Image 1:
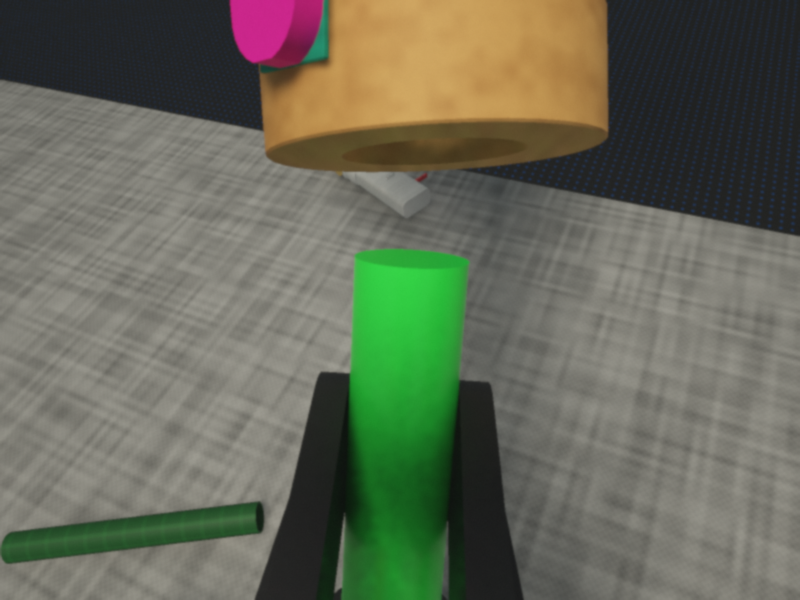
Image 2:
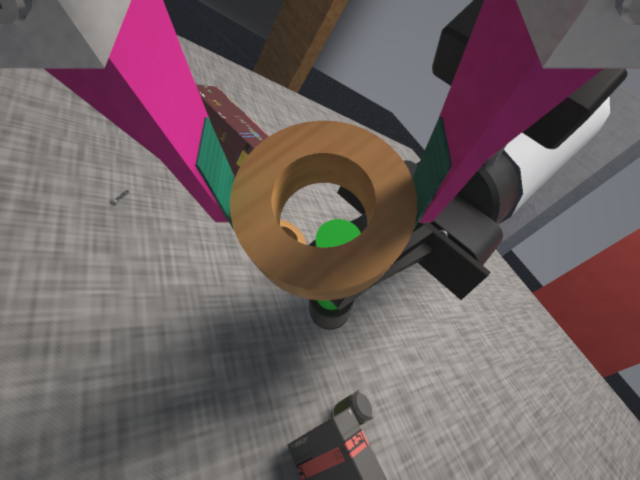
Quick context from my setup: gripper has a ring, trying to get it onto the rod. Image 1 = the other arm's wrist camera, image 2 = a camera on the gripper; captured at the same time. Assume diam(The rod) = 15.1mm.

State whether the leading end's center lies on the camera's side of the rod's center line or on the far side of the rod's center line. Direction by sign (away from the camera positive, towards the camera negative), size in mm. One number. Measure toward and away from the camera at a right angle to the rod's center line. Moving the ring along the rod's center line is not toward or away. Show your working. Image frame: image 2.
Image 2: leading end at (323, 221), rod at (338, 238)
Image 1: leading end at (433, 153), rod at (411, 258)
Let g be the gap along the axis, d the offset away from image 2's camera, and s the offset to the right in image 2
s ≈ -5.0 mm
In image 2 it looks 4.2 mm out along the axis: 0.48 g + 0.88 d + 0.04 s = 4.2
In image 1 it looks 14.3 mm out along the axis: 0.99 g - 0.12 d - 0.11 s = 14.3
Solving: g = 13.6 mm, d = -2.4 mm
So: -2.4
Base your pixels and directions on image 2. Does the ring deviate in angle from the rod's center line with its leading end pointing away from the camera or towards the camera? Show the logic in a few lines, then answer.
If it were straight, the ring would be seen about 32° from end-on
It's seen about 22° from end-on
Its back end leans 32 - 22 = 10° towards the camera, so its leading end points away from the camera
So: away
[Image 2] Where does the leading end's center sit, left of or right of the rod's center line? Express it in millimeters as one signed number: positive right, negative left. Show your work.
Leading end at (323, 221), rod at (338, 238)
Gap along the axis ≈ 13.6 mm
Pushed straight on, it lands at (322, 243)
Its miss has a component of 15.5 px left
Scale that way ≈ 3.09 px/mm
Offset = 15.5 / 3.09 = 5.0 mm
So: -5.0
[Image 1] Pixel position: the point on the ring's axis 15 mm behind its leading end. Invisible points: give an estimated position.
(429, 37)
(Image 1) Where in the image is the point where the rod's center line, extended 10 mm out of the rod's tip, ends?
(416, 181)
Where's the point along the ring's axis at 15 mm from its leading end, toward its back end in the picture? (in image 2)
(323, 197)
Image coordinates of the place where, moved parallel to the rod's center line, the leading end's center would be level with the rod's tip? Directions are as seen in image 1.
(427, 253)
